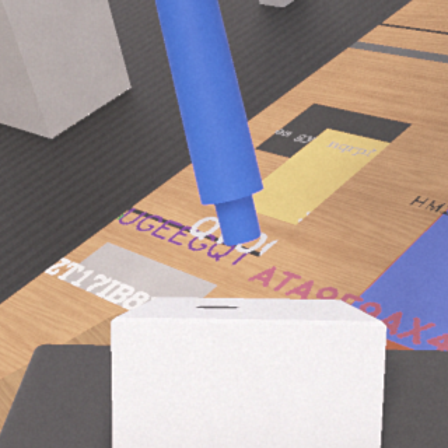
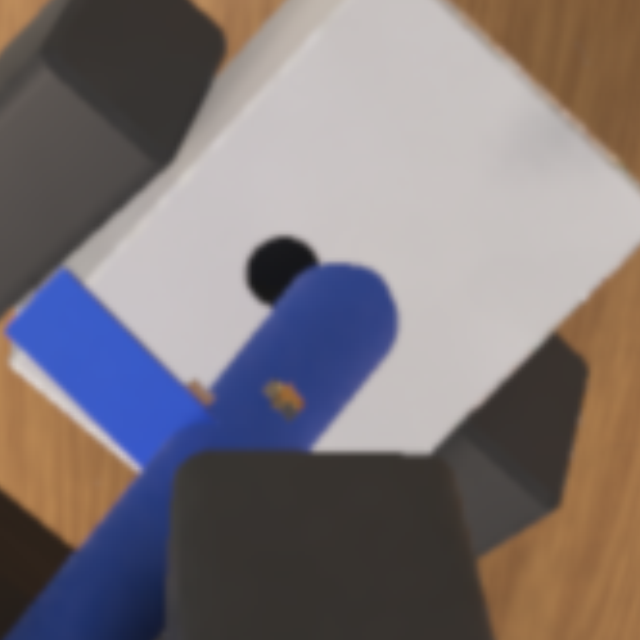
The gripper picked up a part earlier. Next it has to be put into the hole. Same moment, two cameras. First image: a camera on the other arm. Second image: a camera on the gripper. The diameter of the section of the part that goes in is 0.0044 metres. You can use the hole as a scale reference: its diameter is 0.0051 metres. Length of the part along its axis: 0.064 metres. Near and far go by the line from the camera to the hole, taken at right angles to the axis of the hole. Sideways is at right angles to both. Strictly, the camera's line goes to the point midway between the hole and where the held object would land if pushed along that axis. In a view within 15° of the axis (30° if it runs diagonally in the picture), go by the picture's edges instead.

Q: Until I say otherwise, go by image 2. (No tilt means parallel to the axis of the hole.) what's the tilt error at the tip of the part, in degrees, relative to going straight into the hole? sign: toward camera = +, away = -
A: -7°

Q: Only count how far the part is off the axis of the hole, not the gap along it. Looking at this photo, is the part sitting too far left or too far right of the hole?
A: It's sitting too far right.

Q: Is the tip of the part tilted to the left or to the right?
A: The tip is tilted to the right.

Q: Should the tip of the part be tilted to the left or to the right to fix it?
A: The tip should be tilted to the left.
